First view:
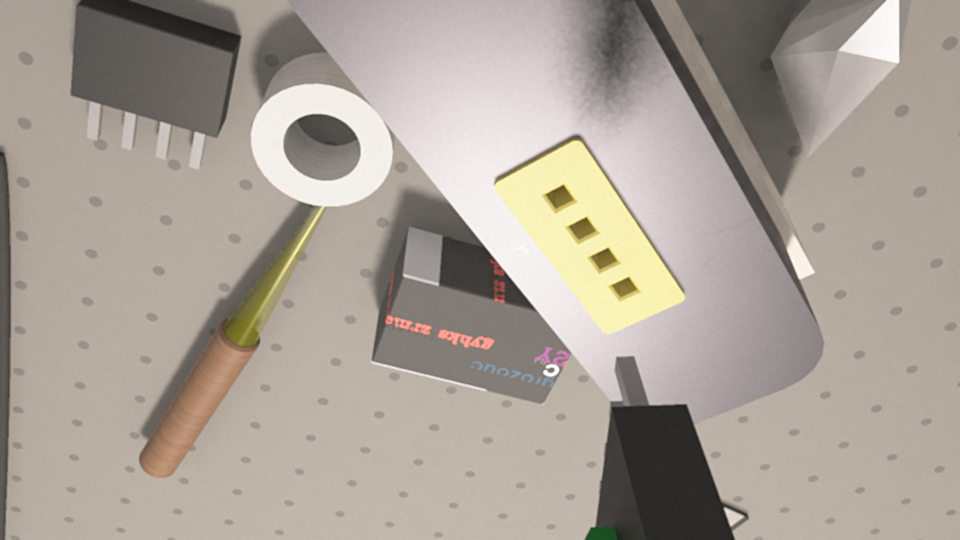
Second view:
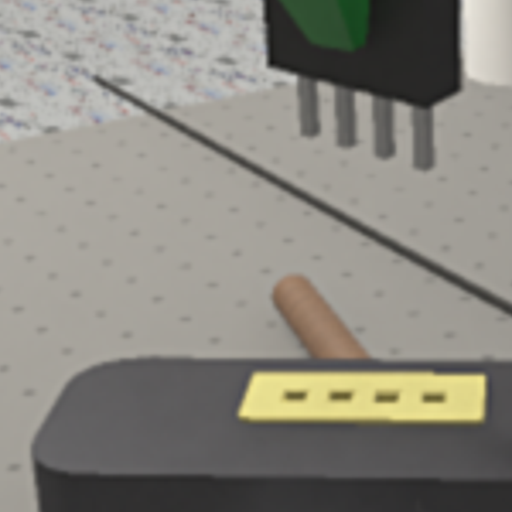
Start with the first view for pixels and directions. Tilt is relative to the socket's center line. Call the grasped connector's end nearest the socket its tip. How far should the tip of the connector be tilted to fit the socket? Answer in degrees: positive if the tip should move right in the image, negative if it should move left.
+4.9°

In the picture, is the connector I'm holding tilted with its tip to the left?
Yes

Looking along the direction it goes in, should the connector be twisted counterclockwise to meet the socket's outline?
Yes.

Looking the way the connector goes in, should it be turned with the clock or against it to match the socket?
Against it

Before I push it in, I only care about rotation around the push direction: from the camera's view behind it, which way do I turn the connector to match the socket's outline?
Counterclockwise

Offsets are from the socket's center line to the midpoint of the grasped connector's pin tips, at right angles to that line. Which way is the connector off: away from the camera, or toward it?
toward

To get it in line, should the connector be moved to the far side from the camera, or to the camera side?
To the far side from the camera, 1.8 mm.

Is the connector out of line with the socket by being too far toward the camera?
Yes

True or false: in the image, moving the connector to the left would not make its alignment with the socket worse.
False

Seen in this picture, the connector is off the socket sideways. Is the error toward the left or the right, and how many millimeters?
Toward the left, 0.6 mm

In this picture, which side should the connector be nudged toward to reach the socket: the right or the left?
It should be nudged toward the right.

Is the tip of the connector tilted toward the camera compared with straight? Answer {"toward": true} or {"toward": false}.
{"toward": false}

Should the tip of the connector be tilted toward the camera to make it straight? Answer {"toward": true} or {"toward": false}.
{"toward": true}
